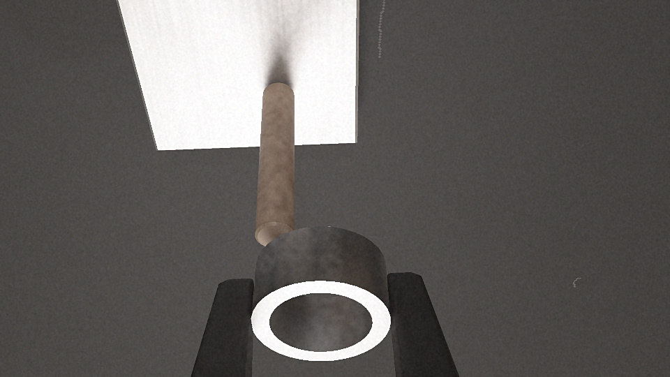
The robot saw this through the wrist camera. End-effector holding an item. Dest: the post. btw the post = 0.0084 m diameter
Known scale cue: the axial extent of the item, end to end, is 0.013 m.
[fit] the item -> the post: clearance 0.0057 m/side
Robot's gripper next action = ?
Move the item 9.7 mm to the left. Then slide it straight on.
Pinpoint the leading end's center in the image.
[321, 269]
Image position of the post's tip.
[274, 237]
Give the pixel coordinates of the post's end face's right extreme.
[291, 237]
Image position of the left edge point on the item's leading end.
[256, 268]
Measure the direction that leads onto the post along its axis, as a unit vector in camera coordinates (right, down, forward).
[-0.04, -0.70, 0.71]
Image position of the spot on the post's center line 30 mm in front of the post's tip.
[271, 362]
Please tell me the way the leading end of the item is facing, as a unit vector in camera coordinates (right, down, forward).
[-0.01, -0.70, 0.71]
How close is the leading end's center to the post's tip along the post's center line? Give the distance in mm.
7.3 mm
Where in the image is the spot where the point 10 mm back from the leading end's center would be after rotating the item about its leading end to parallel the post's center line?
[322, 309]
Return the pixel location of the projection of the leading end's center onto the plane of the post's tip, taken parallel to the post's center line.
[320, 242]
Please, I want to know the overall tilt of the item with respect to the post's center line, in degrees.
2 degrees
